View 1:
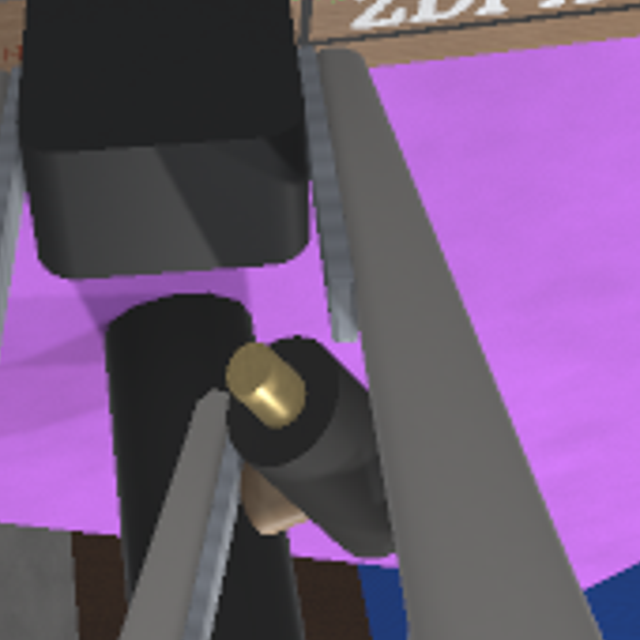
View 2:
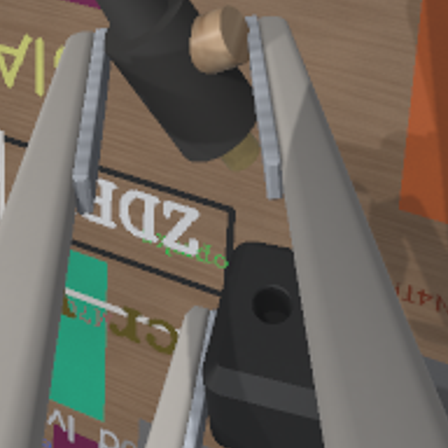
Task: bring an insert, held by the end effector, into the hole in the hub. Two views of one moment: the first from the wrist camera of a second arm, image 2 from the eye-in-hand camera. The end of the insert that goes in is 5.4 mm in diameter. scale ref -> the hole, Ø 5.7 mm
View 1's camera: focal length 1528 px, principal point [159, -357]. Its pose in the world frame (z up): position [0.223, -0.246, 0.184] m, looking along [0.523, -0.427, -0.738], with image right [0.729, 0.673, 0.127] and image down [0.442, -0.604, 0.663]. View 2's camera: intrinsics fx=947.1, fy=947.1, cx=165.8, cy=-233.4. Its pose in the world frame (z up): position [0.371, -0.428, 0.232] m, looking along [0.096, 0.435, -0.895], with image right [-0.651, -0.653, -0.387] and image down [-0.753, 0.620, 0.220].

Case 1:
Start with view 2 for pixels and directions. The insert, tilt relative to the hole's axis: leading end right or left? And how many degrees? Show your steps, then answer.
Leading end at [244, 156]
20 mm back along its center line: [164, 47]
If it were straight, that would be at [233, 47]
The difference has a component of 70.3 px left
At about 7.67 px/mm, that's 70.3 / 7.67 = 9.2 mm
Its rear end leans asin(9.2 / 20) = 27° that way, so its leading end points right
Answer: 27 degrees right
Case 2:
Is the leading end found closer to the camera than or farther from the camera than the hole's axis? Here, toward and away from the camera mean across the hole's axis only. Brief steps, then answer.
View 2: leading end at [244, 156], hole at [272, 304]
View 1: leading end at [249, 368], hole at [201, 164]
Let g be the gap along the axis, d the offset away from view 2's camera, and s the offset to the right in view 2
s ≈ -2.1 mm
In view 2 it looks 17.8 mm out along the axis: 0.54 g + 0.84 d + 0.01 s = 17.8
In view 1 it looks 18.8 mm out along the axis: 0.69 g - 0.69 d - 0.22 s = 18.8
Solving: g = 29.1 mm, d = 2.5 mm
Answer: farther
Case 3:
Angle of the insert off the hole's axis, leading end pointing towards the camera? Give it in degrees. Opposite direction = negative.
12
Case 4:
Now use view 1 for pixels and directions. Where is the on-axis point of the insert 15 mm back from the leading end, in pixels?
[328, 444]
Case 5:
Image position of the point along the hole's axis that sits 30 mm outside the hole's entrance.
[222, 393]
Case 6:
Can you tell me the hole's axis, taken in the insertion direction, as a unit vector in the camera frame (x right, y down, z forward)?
[-0.08, -0.88, -0.46]
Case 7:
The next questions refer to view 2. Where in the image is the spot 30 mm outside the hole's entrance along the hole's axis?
[260, 165]
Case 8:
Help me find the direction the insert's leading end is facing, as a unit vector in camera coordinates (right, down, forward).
[0.55, 0.81, 0.22]
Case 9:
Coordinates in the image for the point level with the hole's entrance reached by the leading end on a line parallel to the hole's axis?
[257, 289]
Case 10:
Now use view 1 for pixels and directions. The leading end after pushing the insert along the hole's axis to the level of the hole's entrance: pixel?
[231, 147]
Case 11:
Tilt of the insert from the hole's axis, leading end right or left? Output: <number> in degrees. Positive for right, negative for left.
-29
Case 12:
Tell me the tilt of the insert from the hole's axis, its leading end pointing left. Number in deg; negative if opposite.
29
